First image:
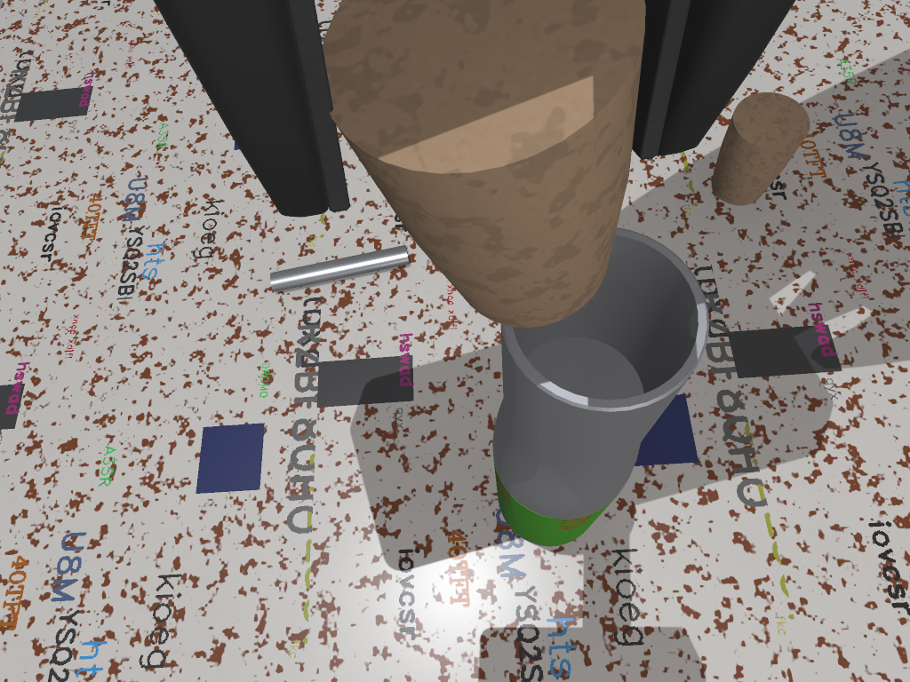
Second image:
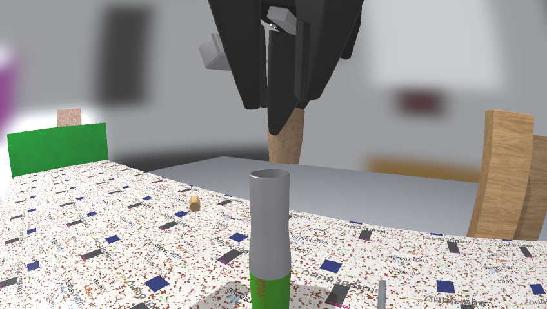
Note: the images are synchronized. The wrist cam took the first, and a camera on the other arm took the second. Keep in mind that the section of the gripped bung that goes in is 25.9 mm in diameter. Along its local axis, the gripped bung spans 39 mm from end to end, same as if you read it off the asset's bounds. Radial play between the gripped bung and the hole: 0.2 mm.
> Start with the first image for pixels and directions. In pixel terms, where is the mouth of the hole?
(603, 312)
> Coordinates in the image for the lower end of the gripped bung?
(529, 255)
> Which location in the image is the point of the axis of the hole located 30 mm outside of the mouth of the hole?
(642, 182)
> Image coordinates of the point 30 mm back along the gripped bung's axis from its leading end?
(492, 108)
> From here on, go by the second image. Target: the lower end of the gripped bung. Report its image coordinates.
(284, 163)
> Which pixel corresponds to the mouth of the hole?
(269, 173)
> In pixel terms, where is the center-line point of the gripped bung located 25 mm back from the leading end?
(285, 129)
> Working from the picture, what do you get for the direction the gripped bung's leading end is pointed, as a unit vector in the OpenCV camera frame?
[-0.05, 1.00, 0.03]
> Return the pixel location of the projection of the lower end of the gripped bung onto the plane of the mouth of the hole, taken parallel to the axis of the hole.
(284, 171)
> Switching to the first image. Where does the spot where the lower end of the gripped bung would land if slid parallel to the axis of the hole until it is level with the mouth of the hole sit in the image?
(528, 277)
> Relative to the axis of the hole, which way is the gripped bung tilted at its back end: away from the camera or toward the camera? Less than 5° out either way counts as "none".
none
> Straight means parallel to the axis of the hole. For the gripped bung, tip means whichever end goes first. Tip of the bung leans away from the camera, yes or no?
Yes
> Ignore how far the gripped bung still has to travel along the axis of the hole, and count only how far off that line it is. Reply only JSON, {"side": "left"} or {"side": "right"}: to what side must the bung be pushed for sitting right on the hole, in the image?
{"side": "right"}
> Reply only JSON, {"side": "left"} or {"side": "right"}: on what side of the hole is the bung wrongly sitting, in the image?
{"side": "left"}
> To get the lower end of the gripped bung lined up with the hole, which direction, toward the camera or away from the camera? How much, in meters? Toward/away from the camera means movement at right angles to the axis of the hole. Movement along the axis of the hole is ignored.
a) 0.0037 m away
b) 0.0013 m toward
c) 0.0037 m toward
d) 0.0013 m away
c
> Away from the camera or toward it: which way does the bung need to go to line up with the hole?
toward
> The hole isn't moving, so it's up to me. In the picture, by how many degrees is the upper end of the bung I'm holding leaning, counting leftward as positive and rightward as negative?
8°
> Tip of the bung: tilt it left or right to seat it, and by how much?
Left by 8°
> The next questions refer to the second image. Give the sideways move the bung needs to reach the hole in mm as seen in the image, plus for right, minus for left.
-10.8 mm
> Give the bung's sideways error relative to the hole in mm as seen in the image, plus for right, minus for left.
+10.8 mm
